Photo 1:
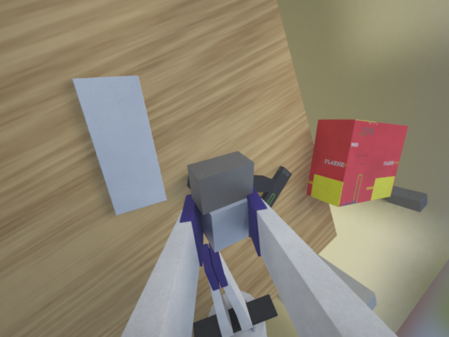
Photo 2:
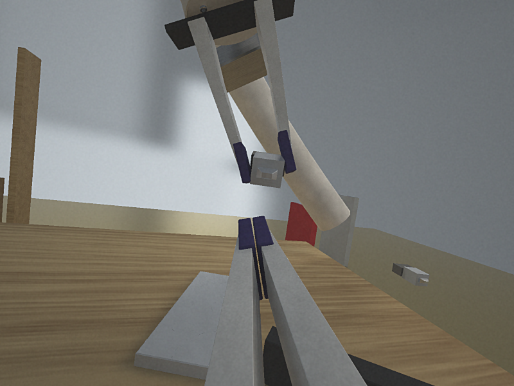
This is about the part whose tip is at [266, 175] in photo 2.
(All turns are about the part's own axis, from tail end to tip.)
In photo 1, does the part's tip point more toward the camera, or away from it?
away

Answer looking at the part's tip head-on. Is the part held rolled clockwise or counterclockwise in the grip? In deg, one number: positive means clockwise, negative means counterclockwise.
22

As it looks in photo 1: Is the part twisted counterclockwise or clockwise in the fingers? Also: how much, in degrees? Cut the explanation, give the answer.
counterclockwise, 22 deg

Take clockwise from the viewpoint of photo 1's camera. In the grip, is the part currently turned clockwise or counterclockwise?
counterclockwise
